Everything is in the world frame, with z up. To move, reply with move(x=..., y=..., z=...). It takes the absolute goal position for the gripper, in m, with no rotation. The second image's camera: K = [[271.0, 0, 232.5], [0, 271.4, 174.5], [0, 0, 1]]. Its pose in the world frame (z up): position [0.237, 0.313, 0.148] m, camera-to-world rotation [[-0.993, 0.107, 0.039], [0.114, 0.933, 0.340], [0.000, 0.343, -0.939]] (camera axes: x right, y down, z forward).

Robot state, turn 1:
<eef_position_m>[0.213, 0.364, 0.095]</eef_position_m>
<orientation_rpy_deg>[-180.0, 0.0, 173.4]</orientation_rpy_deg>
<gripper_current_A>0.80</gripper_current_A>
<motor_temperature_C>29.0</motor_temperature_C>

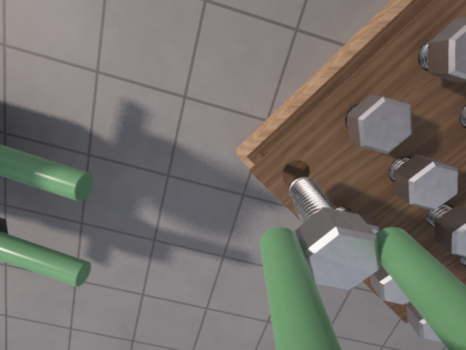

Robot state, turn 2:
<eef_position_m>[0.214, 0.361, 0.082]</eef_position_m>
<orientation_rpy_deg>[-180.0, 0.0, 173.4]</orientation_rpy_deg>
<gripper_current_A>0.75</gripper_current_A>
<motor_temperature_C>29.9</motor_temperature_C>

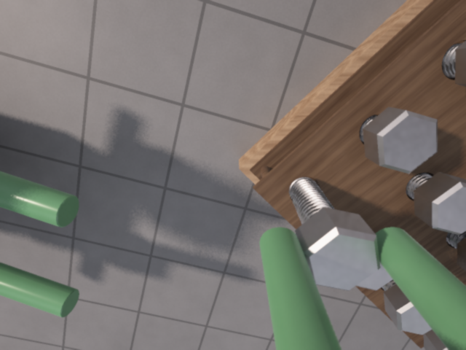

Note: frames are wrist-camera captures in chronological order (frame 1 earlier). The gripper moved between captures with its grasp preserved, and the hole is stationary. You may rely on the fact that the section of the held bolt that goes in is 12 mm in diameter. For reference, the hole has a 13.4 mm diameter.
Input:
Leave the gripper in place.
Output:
move(x=0.214, y=0.361, z=0.082)
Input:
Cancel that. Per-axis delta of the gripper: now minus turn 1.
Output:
[0.001, -0.003, -0.013]
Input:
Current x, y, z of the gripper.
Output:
[0.214, 0.361, 0.082]
